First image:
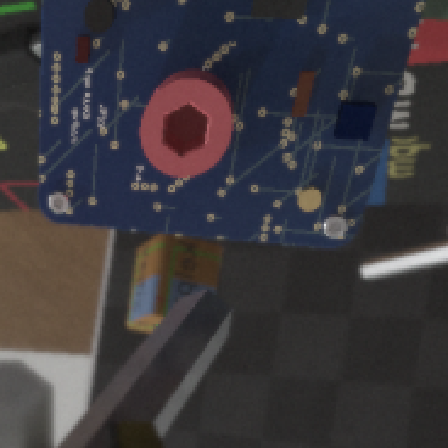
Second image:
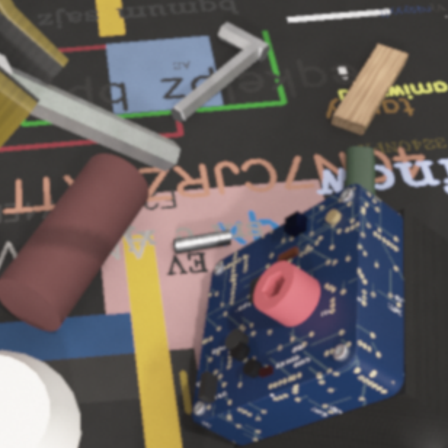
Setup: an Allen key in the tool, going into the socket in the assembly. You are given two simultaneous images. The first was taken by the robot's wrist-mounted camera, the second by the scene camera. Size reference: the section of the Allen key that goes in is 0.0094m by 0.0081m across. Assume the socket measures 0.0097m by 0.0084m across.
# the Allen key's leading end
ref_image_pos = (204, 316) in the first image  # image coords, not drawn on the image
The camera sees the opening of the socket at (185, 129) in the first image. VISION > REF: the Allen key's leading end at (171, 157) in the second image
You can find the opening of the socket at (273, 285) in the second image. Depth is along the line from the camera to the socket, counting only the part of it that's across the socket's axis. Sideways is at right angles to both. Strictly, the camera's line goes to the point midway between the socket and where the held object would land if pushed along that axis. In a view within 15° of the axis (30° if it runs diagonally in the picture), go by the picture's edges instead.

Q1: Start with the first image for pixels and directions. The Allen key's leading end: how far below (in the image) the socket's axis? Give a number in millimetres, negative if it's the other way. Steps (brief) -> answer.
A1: Leading end at (204, 316), socket at (185, 129)
Gap along the axis ≈ 58.0 mm
Pushed straight in, it lands at (215, 204)
Its miss has a component of 73.0 px toward the bottom of the picture
Scale that way ≈ 5.12 px/mm
Offset = 73.0 / 5.12 = 14.3 mm
Final answer: +14.3

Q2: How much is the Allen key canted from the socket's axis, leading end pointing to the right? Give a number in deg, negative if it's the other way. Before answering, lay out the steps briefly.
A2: Leading end at (204, 316)
30 mm back along its center line: (131, 414)
If it were straight, that would be at (194, 419)
The difference has a component of 63.0 px to the left
At about 8.27 px/mm, that's 63.0 / 8.27 = 7.6 mm
Its back end leans asin(7.6 / 30) = 15° that way, so its leading end points to the right
Final answer: +15

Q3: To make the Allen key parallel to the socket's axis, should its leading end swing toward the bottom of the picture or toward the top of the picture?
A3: Down

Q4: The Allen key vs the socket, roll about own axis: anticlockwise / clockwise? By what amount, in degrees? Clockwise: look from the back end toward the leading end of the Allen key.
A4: 1° anticlockwise
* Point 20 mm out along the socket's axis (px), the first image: (179, 153)
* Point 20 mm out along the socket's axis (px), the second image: (229, 257)
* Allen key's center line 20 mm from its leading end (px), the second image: (118, 133)
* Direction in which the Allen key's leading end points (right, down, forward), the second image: [0.79, 0.22, 0.57]
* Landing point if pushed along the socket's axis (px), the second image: (306, 248)

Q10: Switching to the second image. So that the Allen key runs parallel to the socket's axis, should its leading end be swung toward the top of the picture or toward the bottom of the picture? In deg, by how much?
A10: 8° down

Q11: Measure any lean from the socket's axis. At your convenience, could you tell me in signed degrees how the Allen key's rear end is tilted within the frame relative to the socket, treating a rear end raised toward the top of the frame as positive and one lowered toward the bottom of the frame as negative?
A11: -8°
